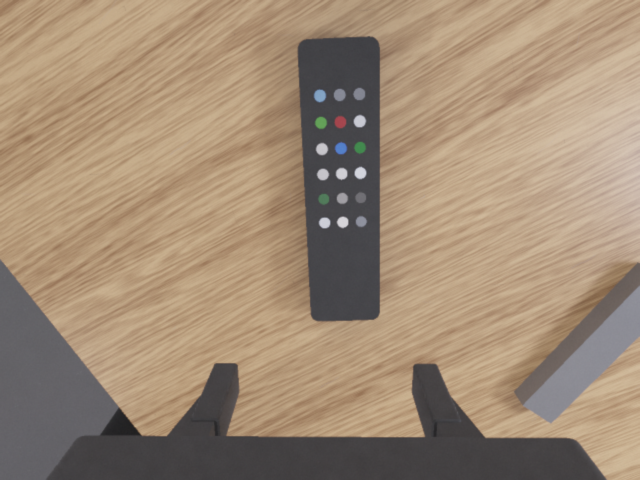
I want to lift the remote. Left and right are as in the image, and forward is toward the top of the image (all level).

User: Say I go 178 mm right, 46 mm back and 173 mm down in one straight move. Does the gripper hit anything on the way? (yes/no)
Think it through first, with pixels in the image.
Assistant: Path of the gripper's tip: [325, 378] to [571, 294]
Height above the table: 179 mm to 6 mm
After 244 mm, a finger hits the bar at [620, 305].
Answer: yes
